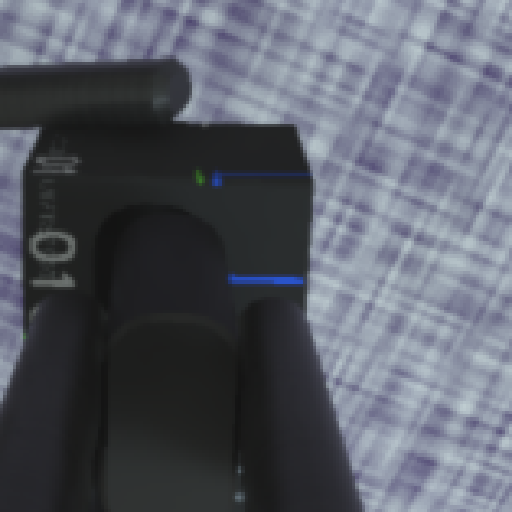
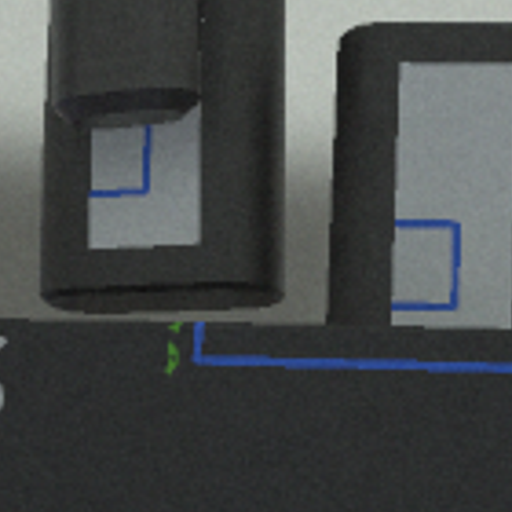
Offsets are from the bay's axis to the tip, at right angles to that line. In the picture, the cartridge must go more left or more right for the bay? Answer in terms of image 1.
More left

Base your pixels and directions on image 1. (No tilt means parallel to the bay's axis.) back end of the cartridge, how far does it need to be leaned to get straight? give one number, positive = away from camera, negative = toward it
+2.9°

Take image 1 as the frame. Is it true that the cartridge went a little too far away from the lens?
No
